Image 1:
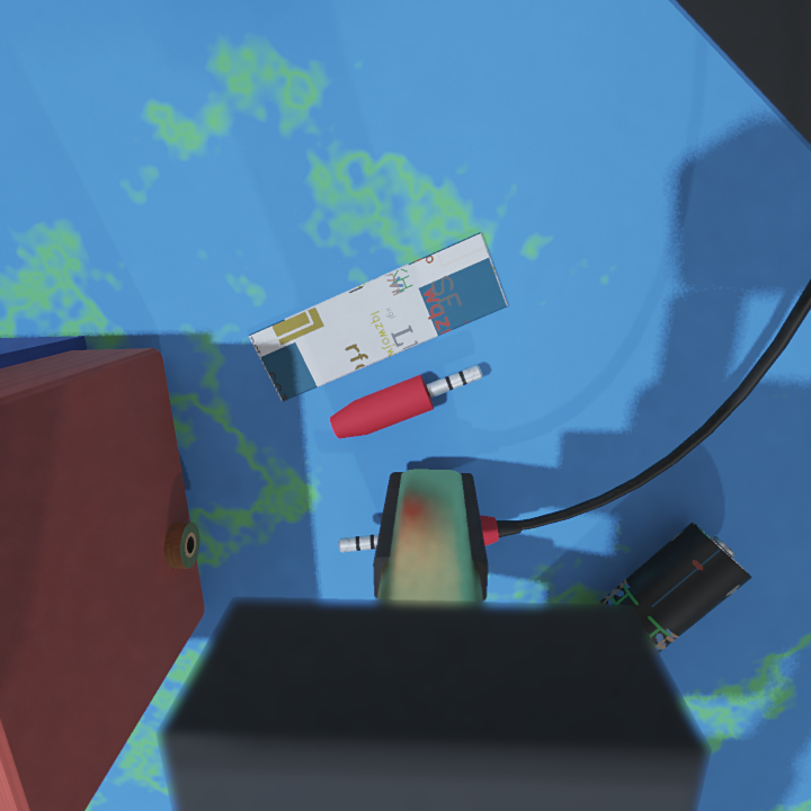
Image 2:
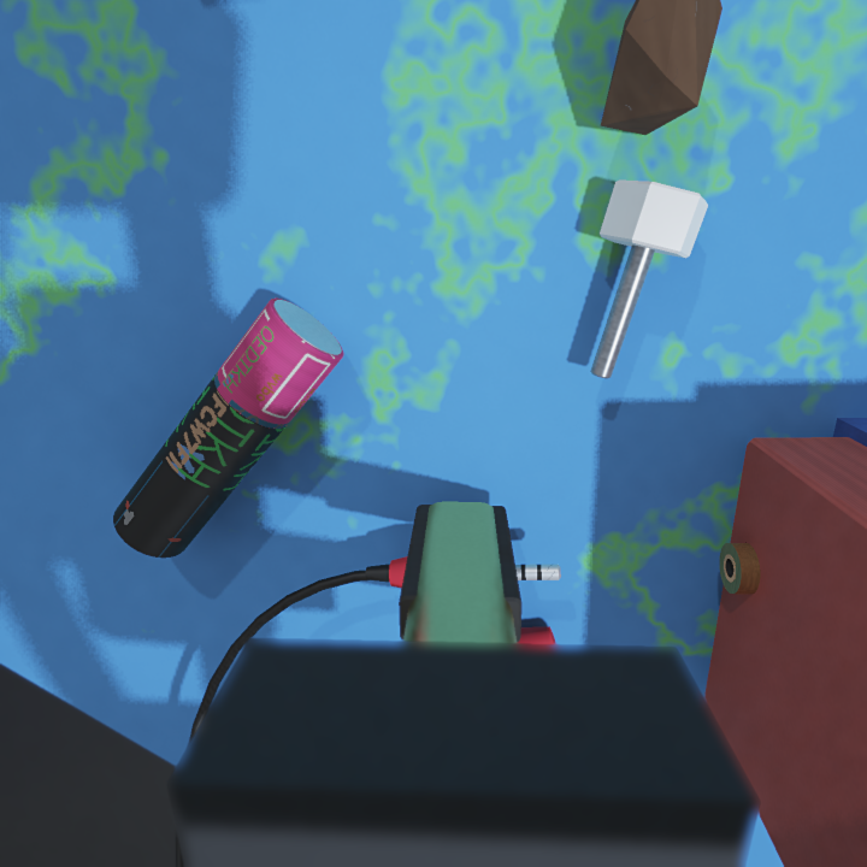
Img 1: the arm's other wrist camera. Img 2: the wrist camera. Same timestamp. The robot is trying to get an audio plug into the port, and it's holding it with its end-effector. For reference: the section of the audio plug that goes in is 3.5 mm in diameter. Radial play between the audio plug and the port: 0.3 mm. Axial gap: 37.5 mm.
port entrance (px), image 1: x=190, y=544
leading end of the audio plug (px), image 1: x=339, y=545
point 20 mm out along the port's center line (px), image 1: x=270, y=543
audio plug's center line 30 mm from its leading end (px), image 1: x=460, y=532
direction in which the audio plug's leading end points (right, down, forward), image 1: [-0.99, 0.10, -0.03]
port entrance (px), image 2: x=729, y=568
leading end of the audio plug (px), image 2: x=560, y=572
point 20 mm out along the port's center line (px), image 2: x=637, y=567
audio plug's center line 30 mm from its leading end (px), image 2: x=428, y=572
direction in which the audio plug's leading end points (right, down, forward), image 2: [0.99, -0.04, -0.15]
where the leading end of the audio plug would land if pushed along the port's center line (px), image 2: x=733, y=573
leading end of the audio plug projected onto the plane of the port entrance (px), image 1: x=186, y=548

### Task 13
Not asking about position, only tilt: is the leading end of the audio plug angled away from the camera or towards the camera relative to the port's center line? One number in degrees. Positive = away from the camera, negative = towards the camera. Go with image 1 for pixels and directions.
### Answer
-1

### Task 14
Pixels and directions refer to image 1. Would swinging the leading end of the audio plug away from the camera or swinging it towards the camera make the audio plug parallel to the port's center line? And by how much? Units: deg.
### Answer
away, 1°

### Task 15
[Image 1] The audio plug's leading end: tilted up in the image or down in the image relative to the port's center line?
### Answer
down

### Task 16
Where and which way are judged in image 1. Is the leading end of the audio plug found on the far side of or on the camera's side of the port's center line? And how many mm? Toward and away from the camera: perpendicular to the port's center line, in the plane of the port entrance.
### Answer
camera's side, 1.9 mm

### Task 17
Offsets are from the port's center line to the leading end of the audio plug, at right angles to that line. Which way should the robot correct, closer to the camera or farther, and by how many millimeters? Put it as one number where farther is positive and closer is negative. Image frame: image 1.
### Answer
+1.9 mm

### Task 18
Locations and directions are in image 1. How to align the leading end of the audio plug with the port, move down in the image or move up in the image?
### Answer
up
